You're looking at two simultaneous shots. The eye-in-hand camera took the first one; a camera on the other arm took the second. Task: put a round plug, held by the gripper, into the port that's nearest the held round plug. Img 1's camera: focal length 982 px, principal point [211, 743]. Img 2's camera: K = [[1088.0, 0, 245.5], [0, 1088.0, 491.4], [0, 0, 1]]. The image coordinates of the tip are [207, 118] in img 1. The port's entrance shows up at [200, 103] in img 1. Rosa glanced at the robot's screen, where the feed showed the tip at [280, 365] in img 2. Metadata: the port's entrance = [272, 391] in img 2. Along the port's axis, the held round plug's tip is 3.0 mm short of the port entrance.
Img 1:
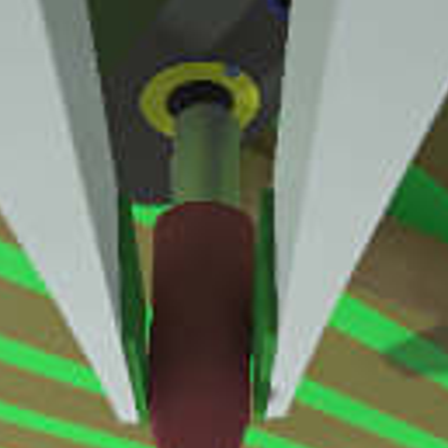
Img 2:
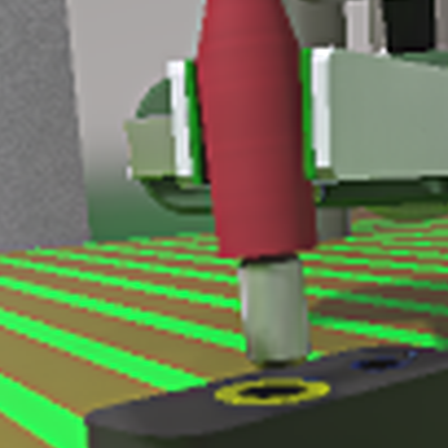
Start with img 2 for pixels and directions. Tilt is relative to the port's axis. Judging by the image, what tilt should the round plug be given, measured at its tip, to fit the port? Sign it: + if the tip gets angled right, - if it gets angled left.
-3°

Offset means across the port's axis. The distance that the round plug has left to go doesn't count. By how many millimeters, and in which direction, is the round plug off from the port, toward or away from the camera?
1.5 mm away from the camera

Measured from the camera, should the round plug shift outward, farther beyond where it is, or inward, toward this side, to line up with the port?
Inward

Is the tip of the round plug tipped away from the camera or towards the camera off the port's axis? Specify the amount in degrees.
Towards, 3 degrees

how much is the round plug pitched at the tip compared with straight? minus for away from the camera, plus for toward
+3°
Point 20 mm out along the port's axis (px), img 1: [205, 264]
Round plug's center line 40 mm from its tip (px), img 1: [198, 442]
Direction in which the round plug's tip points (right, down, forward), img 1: [0.03, -1.00, 0.04]
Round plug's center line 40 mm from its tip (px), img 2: [245, 27]
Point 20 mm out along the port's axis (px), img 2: [263, 229]
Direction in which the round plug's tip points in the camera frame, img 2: [0.11, 0.96, 0.25]
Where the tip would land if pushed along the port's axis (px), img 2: [281, 388]
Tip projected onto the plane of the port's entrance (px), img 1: [206, 93]
